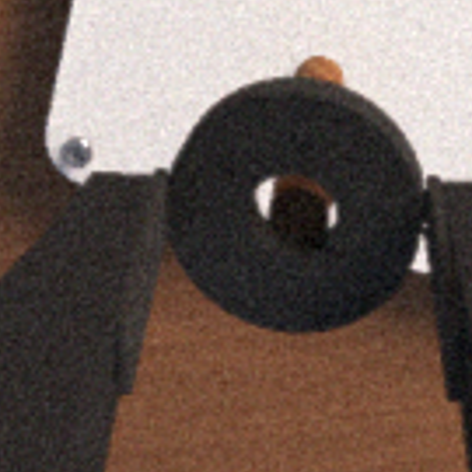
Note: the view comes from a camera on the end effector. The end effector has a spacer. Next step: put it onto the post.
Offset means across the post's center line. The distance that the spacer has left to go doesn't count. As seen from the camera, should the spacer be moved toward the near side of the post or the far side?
far
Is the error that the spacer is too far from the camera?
No
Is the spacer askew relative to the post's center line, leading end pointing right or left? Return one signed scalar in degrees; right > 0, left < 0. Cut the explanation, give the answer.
+5
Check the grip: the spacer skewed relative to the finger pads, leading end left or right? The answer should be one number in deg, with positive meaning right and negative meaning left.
+7
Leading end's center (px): (299, 196)
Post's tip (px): (298, 216)
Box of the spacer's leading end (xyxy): [176, 75, 425, 310]
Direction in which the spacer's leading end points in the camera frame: [0.12, -0.37, 0.92]
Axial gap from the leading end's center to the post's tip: 1.4 mm
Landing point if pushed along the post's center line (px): (300, 191)
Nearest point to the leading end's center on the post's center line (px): (298, 221)
